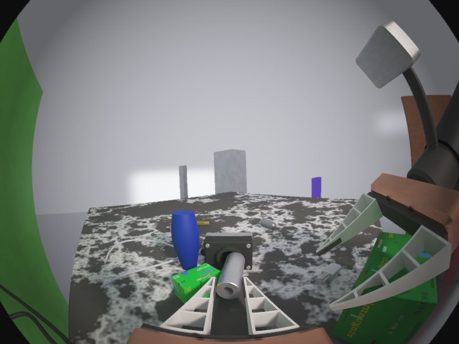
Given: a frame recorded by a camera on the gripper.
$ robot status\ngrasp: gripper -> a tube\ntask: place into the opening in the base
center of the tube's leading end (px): (235, 260)
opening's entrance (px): (229, 259)
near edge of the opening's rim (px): (230, 251)
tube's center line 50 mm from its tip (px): (229, 283)
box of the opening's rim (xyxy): [219, 251, 239, 266]
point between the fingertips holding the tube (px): (229, 279)
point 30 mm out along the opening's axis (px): (227, 272)
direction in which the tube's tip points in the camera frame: [0.15, -0.01, 0.99]
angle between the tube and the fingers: 9°
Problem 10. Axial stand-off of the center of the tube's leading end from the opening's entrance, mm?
Unclear from this far: about 0 to 22 mm. A closer look would help.
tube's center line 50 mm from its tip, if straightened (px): (233, 283)
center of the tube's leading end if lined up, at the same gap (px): (229, 260)
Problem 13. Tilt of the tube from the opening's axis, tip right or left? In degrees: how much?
right, 5°
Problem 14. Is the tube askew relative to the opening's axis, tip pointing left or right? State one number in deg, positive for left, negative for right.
-5
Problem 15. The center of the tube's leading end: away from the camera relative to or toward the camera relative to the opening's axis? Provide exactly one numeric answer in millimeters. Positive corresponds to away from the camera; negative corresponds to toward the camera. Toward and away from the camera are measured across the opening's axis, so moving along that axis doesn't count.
-1.0
